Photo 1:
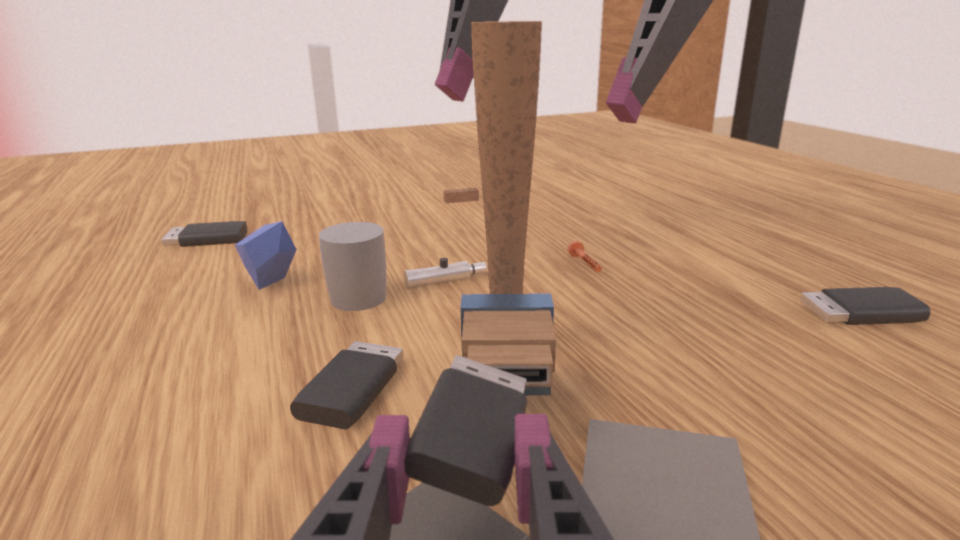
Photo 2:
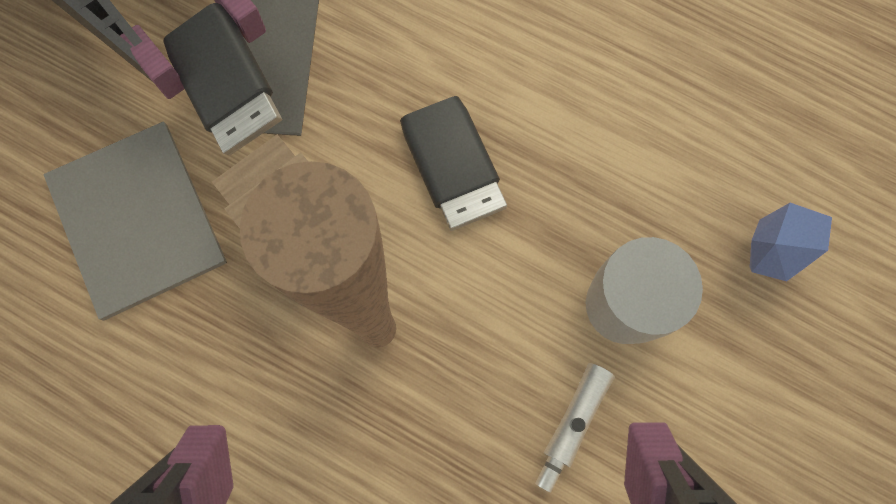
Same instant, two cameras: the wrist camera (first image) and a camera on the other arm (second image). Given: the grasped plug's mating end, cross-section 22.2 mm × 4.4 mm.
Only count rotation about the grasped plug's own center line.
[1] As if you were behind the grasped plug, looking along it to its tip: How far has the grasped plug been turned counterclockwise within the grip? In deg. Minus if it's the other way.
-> -16
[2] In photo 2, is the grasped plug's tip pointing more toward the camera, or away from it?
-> toward
